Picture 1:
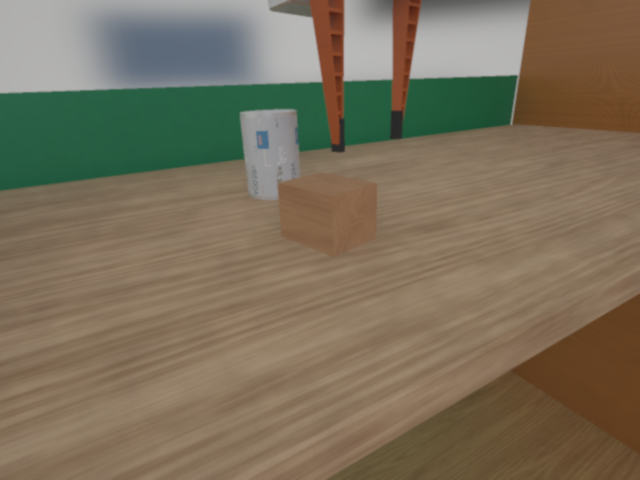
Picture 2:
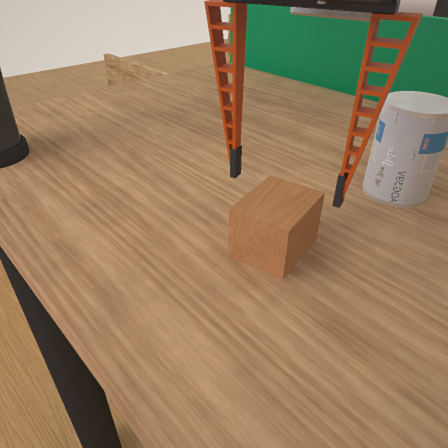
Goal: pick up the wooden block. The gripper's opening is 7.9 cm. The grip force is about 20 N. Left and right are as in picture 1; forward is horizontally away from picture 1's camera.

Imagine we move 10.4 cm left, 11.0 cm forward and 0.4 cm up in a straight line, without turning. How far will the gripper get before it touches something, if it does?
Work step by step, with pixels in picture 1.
Path of the gripper's tip: (369, 144) to (266, 130)
Height above the table: 9.0 cm to 9.4 cm
Nothing is in the way.
Answer: All the way
